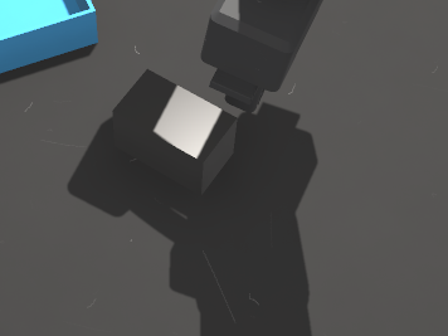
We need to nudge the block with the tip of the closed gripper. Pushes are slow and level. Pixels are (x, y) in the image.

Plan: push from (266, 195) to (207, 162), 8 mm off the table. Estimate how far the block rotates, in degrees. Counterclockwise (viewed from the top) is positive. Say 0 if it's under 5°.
0
